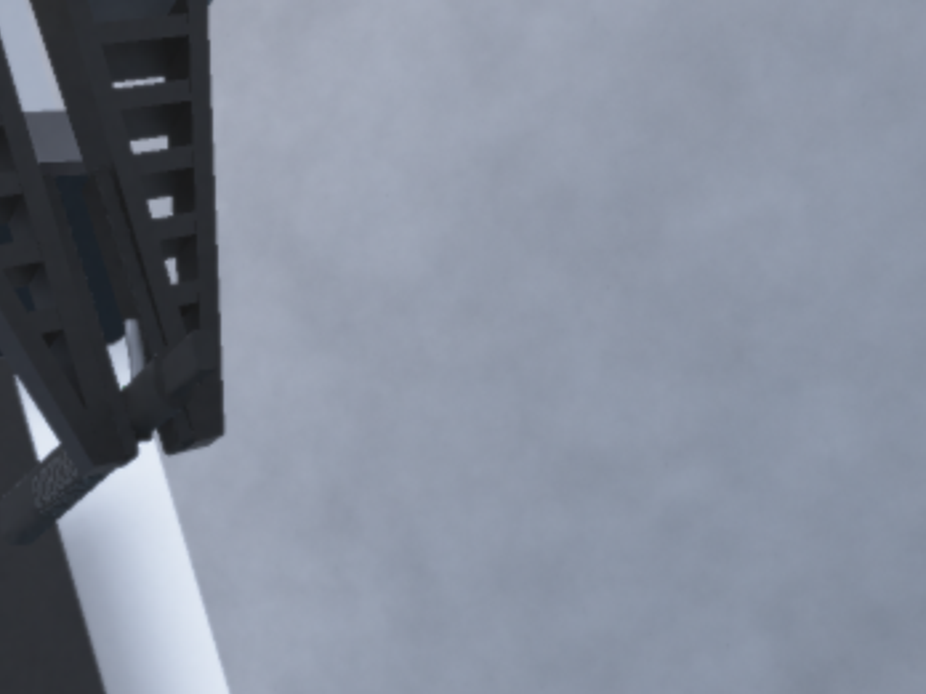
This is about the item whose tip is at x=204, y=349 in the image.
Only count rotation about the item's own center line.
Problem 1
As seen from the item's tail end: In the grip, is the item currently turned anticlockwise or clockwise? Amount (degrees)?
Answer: Anticlockwise, 11°
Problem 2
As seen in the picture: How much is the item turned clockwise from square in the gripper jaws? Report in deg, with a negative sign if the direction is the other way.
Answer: 11
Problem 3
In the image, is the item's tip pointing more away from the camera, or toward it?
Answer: Toward
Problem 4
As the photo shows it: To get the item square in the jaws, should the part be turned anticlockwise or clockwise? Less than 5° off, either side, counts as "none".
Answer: Anticlockwise
